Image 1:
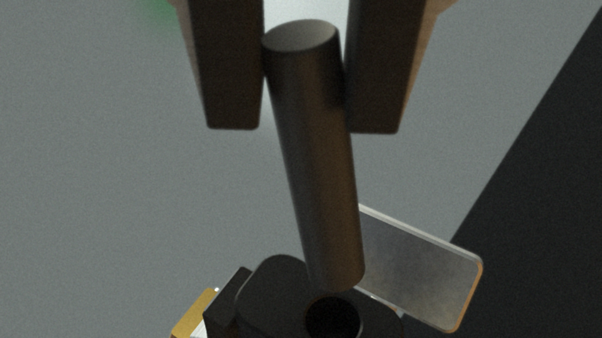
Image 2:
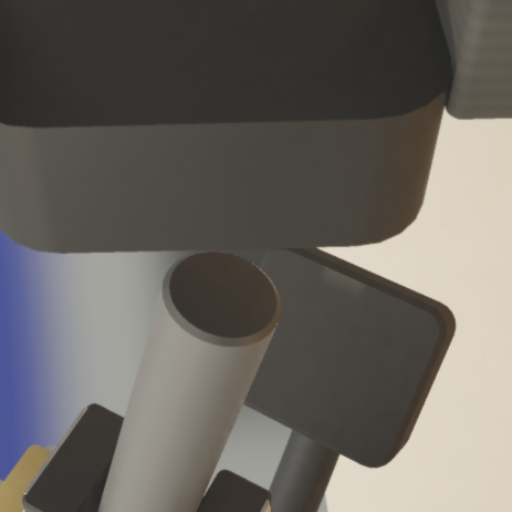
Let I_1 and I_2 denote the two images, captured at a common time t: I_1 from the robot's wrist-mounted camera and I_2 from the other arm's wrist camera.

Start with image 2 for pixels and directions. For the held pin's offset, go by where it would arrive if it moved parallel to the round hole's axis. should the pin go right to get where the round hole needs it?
yes
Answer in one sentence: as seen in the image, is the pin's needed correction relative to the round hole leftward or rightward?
Its needed correction is rightward.
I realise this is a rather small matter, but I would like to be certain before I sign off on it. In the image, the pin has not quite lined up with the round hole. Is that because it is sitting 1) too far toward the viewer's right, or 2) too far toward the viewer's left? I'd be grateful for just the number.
2
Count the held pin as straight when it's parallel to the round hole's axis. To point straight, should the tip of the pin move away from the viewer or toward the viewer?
toward
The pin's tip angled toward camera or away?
away
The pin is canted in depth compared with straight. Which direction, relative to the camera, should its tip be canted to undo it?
Toward the camera
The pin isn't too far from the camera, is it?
No, it isn't.
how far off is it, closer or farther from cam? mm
closer, 4 mm
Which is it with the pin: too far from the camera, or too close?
Too close to the camera, 4 mm.
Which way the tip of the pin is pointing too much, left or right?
It points too much to the right.
